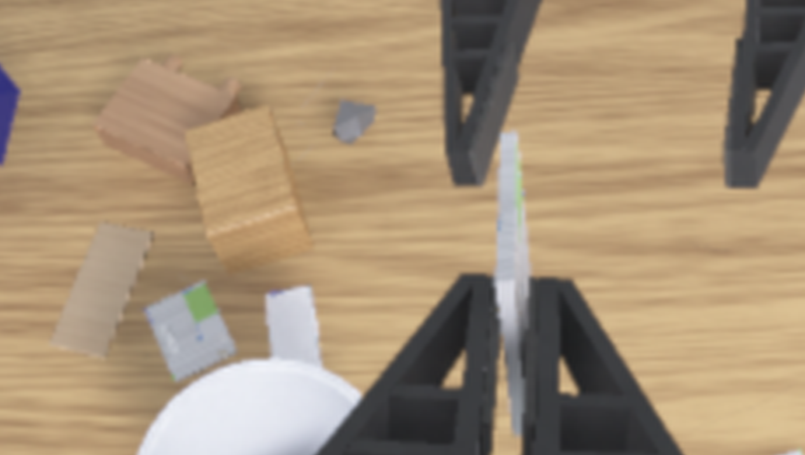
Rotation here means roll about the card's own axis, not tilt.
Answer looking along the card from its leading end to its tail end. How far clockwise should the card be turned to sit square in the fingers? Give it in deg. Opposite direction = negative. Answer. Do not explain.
-7
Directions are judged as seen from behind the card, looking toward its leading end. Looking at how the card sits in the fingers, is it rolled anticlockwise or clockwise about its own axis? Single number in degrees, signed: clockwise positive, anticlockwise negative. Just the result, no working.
-7
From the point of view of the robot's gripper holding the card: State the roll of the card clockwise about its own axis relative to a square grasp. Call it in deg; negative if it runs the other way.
-7
